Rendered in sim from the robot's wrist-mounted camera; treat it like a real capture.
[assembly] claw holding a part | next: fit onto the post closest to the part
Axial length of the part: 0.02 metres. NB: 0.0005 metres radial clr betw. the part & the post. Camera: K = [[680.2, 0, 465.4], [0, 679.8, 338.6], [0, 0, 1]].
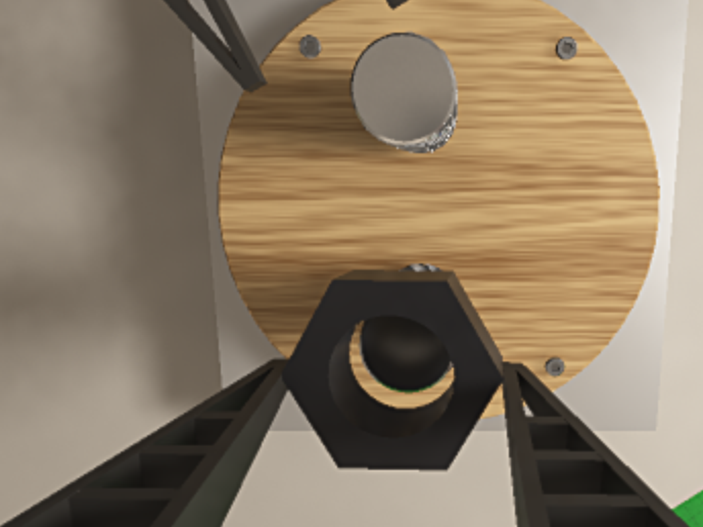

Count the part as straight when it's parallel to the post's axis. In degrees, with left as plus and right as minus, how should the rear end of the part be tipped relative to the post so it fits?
-4°
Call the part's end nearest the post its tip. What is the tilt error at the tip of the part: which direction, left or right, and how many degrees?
Right, 4°
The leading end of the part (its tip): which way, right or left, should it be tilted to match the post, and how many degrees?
Left, 4°
